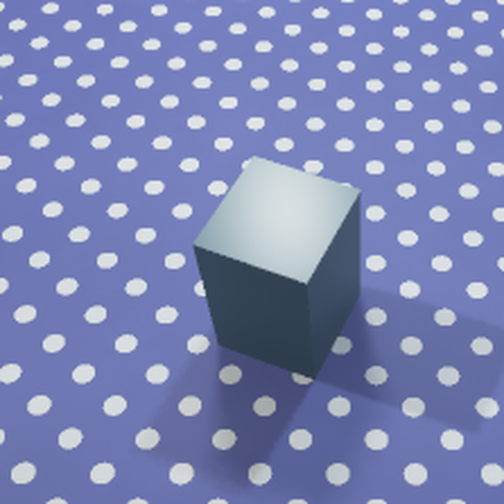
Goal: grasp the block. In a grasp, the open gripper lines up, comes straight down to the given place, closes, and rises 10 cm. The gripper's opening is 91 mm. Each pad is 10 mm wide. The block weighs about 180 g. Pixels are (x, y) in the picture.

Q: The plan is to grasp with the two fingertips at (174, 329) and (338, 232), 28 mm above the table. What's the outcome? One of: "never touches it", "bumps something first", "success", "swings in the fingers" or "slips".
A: success
